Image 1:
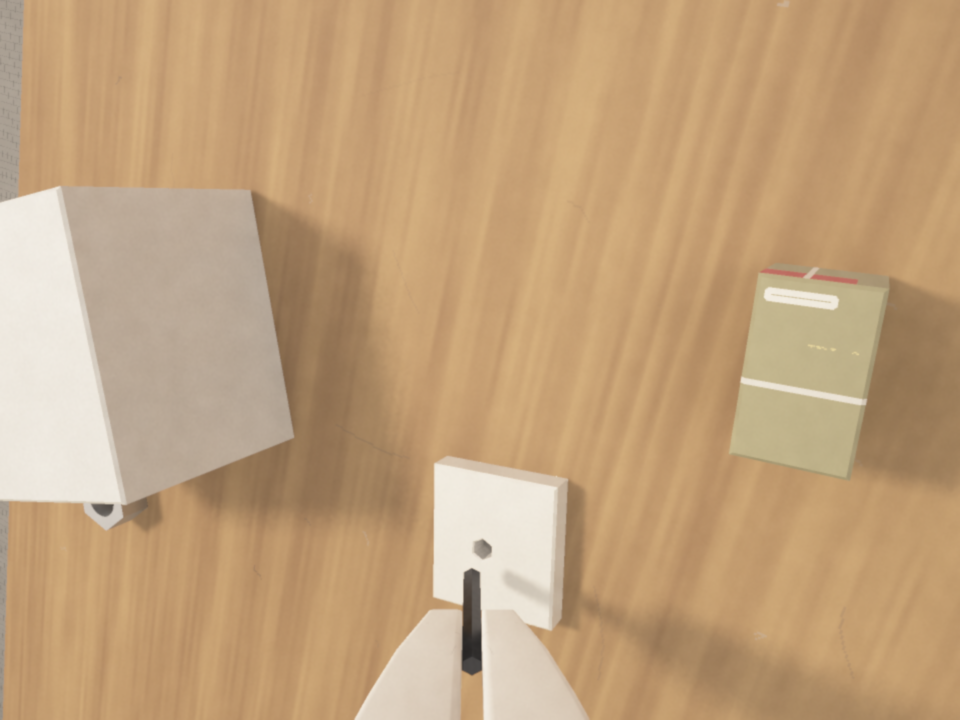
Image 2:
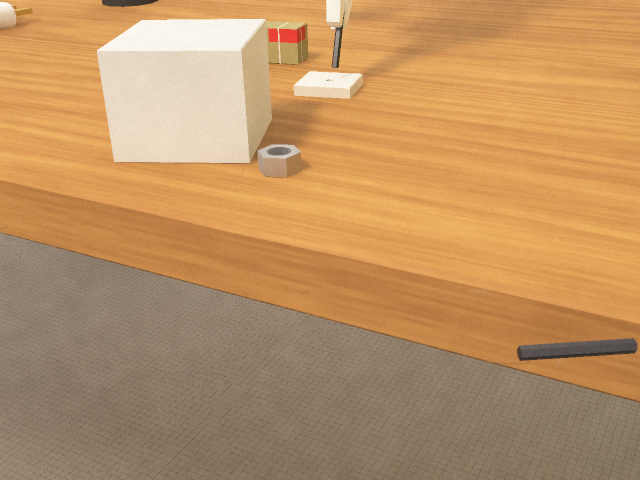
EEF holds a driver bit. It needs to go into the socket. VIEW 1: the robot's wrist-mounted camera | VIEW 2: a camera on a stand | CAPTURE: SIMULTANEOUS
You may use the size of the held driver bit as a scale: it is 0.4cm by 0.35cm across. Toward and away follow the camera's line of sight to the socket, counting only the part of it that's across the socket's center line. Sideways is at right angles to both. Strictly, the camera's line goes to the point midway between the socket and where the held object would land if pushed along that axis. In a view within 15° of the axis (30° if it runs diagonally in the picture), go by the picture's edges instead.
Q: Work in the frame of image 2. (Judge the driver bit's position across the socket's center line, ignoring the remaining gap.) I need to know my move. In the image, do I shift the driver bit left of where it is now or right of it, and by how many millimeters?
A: Left of it, 2.9 mm

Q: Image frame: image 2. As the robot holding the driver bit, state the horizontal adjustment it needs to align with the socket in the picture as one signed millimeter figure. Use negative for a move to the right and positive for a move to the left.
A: +2.9 mm

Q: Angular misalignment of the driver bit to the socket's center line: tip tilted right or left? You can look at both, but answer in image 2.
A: Left

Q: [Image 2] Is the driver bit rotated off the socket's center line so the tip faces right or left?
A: Left

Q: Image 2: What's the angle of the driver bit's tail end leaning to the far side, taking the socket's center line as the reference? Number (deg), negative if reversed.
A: 27
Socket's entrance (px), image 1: [482, 550]
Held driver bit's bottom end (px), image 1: [471, 576]
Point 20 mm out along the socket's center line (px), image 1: [434, 591]
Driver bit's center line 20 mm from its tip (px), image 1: [471, 629]
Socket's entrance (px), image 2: [329, 80]
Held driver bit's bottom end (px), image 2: [335, 68]
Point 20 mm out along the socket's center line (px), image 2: [329, 43]
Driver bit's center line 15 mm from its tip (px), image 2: [337, 40]
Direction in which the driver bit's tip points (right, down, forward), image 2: [-0.11, 0.99, 0.01]
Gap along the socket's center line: 0.0065 m
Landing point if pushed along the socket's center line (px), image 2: [335, 79]
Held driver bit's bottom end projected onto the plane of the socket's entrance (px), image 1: [486, 563]

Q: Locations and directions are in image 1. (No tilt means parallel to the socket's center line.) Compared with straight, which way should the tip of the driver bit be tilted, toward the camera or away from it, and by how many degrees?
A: Toward the camera, 19°

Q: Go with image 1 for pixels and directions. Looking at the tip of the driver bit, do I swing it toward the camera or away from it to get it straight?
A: Toward
